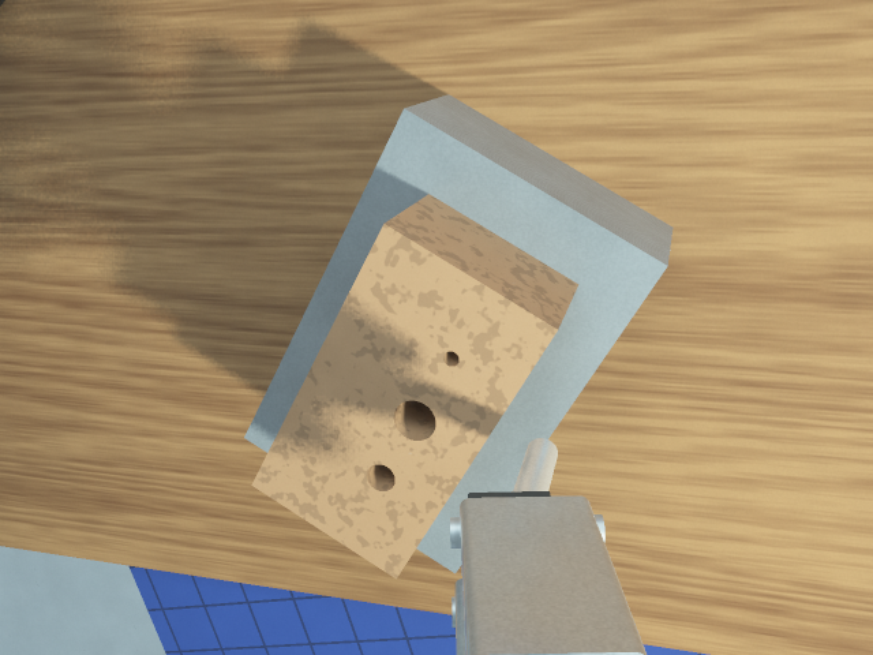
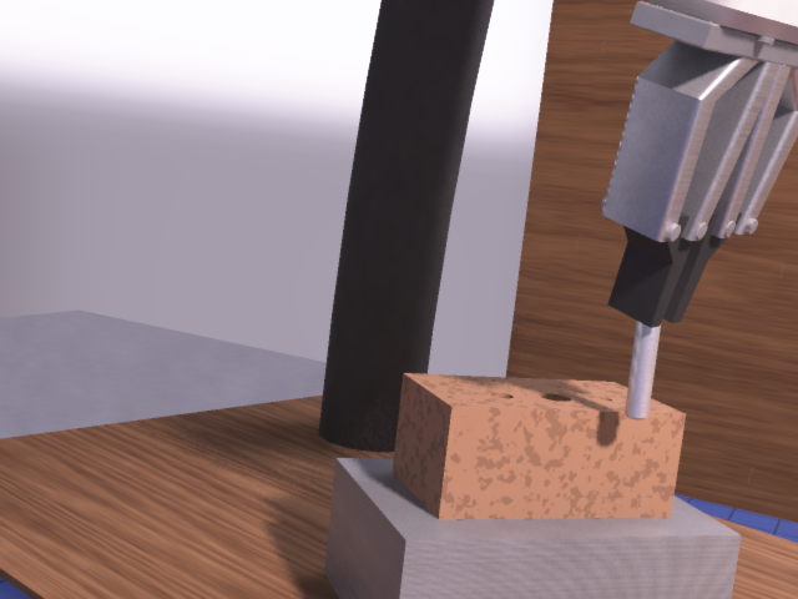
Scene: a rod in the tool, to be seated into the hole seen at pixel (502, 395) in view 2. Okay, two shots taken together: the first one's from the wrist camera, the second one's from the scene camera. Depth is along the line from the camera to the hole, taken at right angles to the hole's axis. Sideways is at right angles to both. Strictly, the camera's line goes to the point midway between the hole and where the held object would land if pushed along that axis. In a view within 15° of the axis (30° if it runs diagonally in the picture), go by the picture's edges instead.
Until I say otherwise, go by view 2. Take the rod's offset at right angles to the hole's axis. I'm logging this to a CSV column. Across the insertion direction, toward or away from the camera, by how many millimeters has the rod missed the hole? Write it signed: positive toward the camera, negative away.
9

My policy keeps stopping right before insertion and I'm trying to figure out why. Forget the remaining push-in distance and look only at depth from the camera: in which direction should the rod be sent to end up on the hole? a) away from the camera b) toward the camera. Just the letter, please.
a

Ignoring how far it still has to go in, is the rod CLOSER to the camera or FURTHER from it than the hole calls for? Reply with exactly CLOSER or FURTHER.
CLOSER

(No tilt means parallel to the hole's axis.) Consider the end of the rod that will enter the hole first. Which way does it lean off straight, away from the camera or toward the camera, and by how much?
Away from the camera, 3°

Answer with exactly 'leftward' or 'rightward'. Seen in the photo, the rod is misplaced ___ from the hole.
rightward

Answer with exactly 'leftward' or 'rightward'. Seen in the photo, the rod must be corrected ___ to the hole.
leftward

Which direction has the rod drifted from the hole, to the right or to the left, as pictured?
It has drifted to the right.
